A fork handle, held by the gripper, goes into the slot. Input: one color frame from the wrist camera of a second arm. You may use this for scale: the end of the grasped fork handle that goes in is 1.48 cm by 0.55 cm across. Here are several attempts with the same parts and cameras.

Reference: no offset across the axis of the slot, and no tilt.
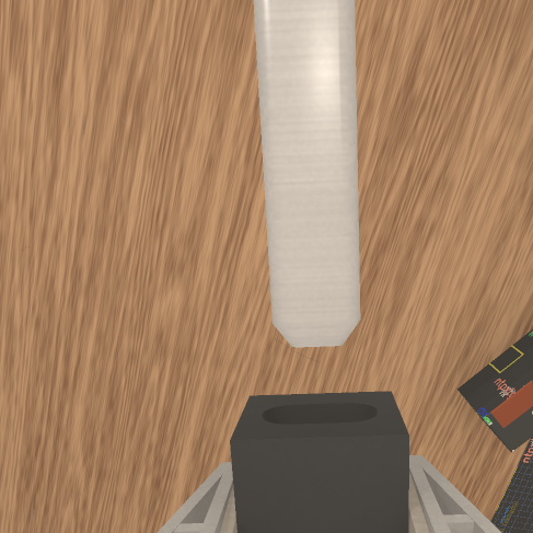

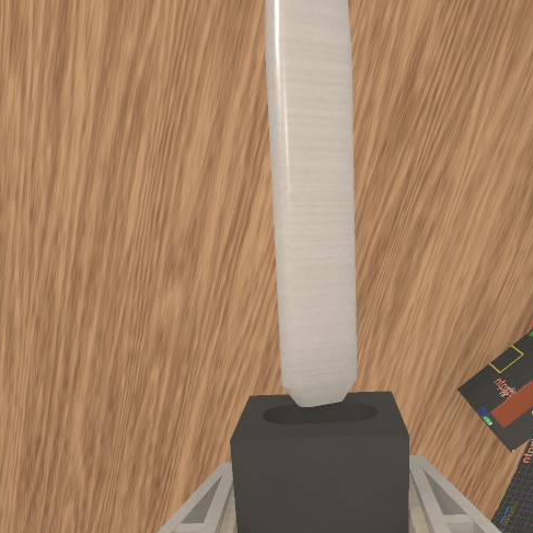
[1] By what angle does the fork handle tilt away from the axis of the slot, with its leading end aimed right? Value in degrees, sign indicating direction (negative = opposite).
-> 0
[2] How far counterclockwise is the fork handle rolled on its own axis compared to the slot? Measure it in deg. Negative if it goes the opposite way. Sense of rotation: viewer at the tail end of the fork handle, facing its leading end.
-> 29
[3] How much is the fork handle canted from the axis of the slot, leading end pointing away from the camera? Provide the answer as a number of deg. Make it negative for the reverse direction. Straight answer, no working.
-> -1
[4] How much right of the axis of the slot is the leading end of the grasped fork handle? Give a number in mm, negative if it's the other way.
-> 0
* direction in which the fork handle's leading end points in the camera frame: [0.03, 0.97, 0.25]
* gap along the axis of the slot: 0 mm

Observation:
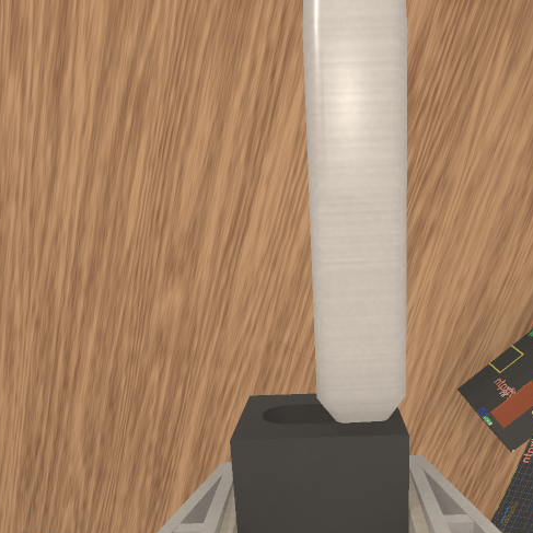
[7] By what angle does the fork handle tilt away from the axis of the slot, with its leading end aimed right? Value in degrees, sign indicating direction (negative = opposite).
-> 0
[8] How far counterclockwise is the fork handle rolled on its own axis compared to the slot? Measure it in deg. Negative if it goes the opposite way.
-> 3
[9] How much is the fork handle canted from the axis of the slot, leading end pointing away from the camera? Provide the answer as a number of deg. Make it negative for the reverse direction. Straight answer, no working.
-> 0
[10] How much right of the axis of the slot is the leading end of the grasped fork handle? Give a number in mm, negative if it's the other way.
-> 7
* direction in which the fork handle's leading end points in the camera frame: [0.04, 0.96, 0.27]
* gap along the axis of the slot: 0 mm

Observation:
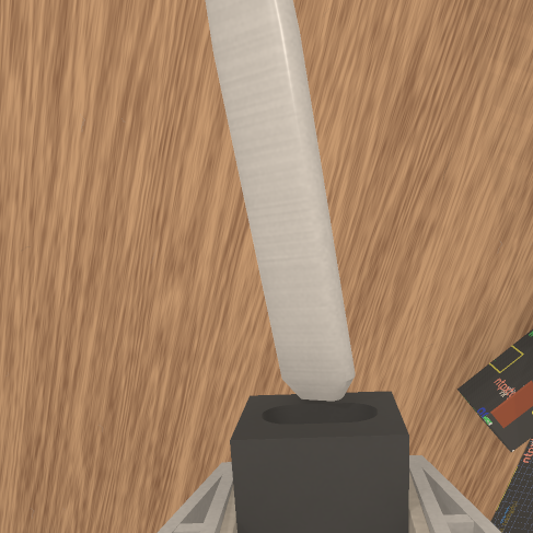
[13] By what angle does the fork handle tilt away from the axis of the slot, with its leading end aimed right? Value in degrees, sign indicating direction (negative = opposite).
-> 8
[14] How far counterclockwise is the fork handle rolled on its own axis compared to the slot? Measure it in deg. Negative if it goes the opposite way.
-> -31
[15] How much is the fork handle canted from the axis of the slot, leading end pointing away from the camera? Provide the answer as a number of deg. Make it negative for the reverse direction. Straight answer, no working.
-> 5
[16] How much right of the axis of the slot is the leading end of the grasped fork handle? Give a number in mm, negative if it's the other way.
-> 0
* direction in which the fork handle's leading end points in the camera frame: [0.17, 0.92, 0.35]
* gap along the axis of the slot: 1 mm

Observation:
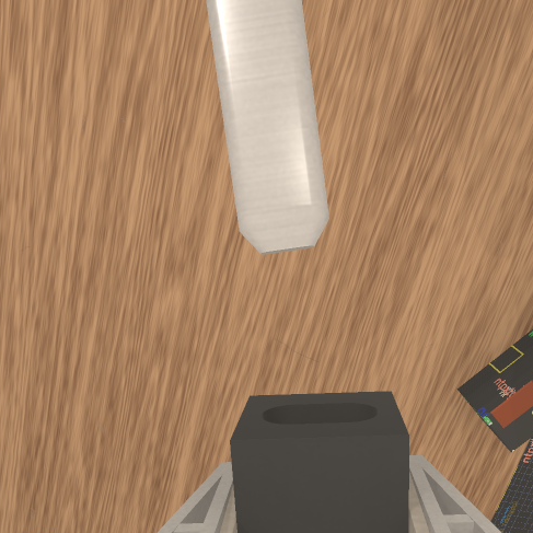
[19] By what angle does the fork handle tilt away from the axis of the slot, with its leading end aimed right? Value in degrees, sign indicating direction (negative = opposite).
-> 5
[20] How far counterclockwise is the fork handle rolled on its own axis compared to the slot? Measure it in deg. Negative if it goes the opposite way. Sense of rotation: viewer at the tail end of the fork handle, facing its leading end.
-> -1
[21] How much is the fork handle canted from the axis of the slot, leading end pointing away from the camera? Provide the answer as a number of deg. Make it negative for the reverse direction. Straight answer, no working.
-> -9
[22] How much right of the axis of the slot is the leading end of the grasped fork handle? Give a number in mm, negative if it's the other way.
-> -4
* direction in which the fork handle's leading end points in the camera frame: [0.13, 0.98, 0.12]
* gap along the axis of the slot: 28 mm

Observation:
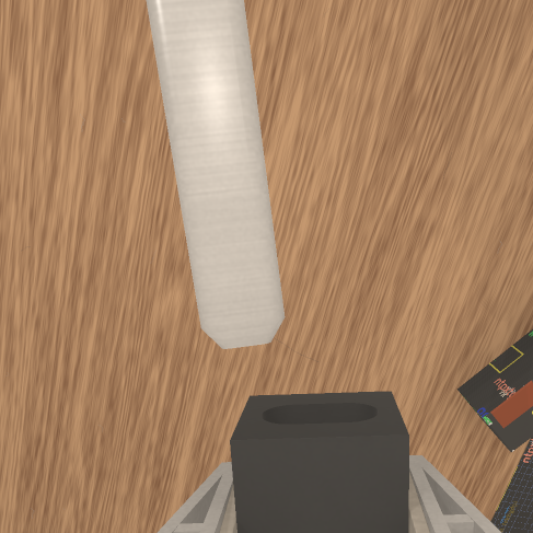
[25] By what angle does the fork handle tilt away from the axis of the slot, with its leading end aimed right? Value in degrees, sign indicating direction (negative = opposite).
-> 4
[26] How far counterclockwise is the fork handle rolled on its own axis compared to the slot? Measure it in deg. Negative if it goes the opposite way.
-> 7
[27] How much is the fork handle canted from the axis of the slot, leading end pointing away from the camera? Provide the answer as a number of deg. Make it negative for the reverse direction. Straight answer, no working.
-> -1
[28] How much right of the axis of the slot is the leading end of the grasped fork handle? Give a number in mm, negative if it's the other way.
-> -12
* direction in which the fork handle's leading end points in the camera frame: [0.11, 0.96, 0.26]
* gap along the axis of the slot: 12 mm

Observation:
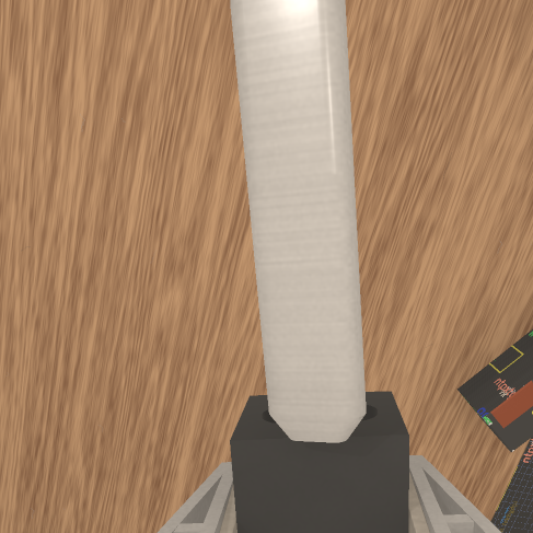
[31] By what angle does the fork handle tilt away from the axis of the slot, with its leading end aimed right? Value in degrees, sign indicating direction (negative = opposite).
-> 2
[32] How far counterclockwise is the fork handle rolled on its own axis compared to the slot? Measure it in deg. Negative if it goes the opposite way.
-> -18
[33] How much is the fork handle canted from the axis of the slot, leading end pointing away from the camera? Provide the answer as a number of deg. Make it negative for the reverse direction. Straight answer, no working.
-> -1
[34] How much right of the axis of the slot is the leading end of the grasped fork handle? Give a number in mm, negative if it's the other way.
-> 0
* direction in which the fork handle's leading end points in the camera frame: [0.07, 0.96, 0.25]
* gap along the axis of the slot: 1 mm

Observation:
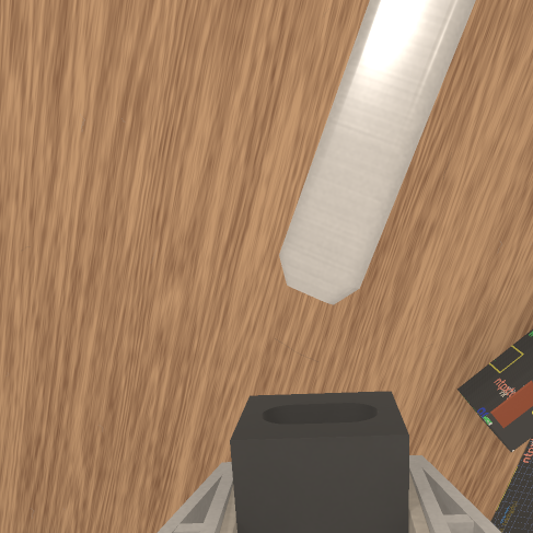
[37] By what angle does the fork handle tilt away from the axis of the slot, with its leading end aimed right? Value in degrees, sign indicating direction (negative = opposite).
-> -23
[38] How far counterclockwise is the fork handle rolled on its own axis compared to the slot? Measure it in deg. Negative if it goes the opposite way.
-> -19
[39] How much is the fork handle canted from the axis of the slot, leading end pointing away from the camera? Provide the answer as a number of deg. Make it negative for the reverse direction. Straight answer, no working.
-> 2
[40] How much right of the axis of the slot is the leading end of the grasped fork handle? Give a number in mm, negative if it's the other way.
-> -1
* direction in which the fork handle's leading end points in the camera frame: [-0.36, 0.89, 0.28]
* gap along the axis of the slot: 21 mm
